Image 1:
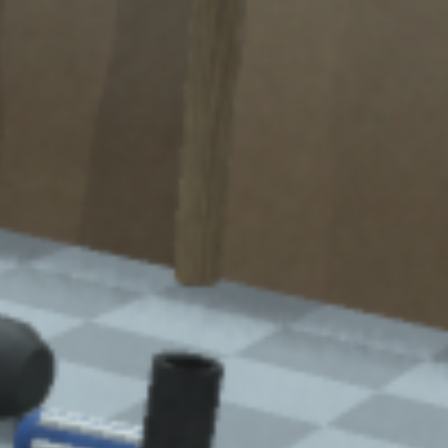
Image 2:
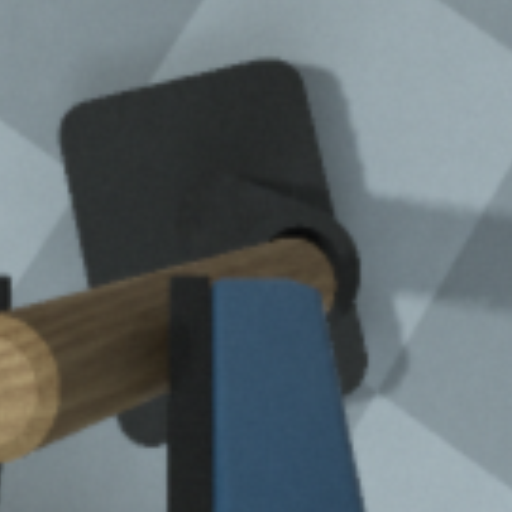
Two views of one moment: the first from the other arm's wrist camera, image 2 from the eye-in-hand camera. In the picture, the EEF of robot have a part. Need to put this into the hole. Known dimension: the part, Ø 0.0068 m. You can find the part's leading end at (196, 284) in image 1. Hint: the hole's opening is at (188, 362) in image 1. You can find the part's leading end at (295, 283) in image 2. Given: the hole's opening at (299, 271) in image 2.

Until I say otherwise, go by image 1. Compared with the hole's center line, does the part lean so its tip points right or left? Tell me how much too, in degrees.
right, 4°
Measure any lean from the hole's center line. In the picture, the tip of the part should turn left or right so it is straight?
left
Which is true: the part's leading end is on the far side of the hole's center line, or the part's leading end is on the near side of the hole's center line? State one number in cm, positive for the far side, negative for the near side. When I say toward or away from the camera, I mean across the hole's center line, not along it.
+0.19
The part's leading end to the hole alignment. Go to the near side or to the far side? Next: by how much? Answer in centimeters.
near side, 0.19 cm
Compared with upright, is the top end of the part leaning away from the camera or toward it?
away
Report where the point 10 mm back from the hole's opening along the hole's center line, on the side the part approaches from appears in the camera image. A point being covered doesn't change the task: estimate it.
(198, 294)
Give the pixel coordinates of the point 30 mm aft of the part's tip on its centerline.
(212, 72)
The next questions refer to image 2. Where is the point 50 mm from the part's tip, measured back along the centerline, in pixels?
(90, 355)
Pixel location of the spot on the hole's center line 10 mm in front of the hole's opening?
(317, 282)
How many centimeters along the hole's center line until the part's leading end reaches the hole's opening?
1.08 cm
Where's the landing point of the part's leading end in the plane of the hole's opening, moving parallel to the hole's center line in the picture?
(277, 271)
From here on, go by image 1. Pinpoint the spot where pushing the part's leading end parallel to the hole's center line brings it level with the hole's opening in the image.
(185, 358)
